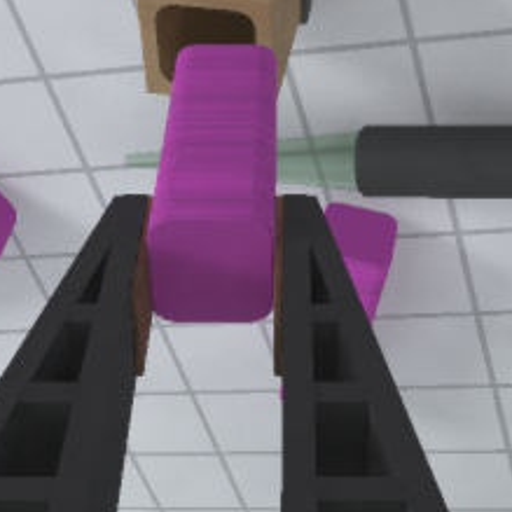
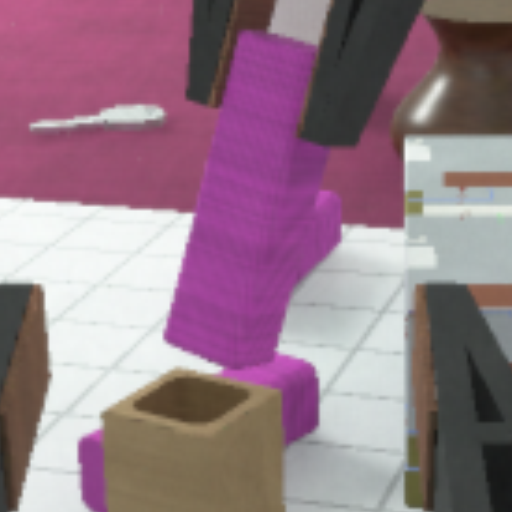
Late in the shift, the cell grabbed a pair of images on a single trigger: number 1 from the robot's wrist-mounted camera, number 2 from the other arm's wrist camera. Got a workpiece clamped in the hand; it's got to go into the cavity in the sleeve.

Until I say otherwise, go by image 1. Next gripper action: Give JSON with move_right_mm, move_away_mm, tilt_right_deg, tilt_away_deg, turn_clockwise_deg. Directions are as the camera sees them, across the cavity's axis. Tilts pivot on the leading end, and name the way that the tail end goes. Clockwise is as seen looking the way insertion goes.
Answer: {"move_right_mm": -5.0, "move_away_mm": 1.8, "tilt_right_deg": -5, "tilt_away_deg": 17, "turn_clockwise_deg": 1}
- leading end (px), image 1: x=227, y=89
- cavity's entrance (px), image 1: x=206, y=49
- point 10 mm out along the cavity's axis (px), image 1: x=192, y=89
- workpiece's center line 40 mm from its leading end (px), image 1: x=215, y=228
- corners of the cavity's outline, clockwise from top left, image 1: x=152, y=2, x=255, y=12, x=258, y=93, x=160, y=83
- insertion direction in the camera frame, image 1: [0.17, -0.68, 0.71]
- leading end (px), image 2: x=218, y=351
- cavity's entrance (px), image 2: x=192, y=399
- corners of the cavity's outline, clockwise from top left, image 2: x=124, y=407, x=180, y=373, x=259, y=391, x=205, y=427
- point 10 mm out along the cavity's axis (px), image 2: x=189, y=341
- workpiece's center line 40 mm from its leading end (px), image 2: x=281, y=106
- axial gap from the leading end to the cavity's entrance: 9 mm
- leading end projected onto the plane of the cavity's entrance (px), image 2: x=220, y=405
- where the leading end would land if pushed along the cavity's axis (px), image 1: x=240, y=51
